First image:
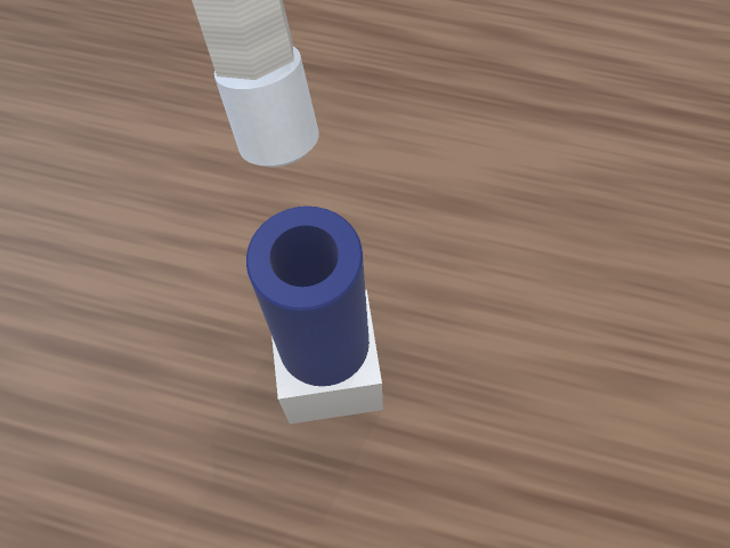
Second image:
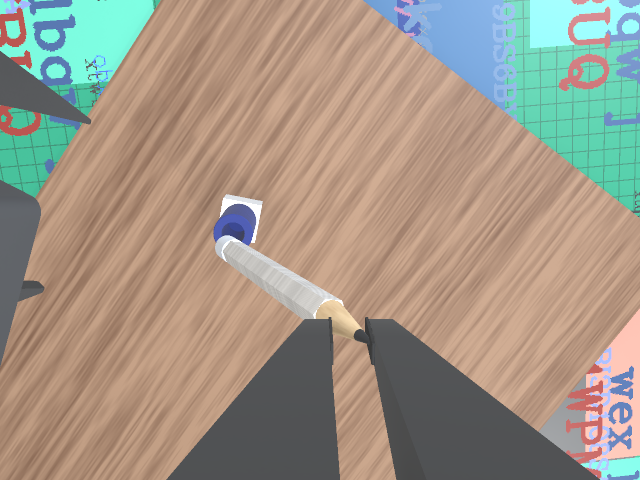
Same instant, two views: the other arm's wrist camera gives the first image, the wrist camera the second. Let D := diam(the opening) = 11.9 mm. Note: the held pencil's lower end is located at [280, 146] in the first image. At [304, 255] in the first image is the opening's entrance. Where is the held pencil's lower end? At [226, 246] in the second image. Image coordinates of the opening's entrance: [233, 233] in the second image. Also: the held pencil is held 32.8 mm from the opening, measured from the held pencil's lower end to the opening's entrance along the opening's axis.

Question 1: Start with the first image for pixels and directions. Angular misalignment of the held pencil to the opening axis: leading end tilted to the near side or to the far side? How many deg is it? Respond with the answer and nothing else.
21° to the near side
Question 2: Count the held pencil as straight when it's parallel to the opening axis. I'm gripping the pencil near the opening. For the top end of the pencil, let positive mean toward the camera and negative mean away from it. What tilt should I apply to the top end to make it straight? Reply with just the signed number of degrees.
21
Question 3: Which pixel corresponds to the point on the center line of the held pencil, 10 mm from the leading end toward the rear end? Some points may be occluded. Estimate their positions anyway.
[262, 81]
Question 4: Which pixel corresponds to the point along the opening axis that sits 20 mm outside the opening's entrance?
[290, 194]
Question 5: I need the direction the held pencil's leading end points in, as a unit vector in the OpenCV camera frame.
[0.16, 0.70, 0.70]
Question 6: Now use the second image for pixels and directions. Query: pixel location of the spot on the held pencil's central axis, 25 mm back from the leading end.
[242, 257]
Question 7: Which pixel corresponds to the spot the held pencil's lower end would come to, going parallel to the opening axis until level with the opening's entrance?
[232, 233]
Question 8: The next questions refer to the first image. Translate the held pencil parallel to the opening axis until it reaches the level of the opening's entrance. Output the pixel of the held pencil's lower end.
[305, 257]
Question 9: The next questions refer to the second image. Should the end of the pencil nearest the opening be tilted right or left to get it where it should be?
right
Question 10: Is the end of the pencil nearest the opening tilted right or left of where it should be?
left
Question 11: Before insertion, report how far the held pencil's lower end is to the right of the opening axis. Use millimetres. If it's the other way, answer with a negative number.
-0.4
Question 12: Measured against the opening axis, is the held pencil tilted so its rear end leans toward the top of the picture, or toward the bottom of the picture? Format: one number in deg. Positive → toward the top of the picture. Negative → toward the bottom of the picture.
0
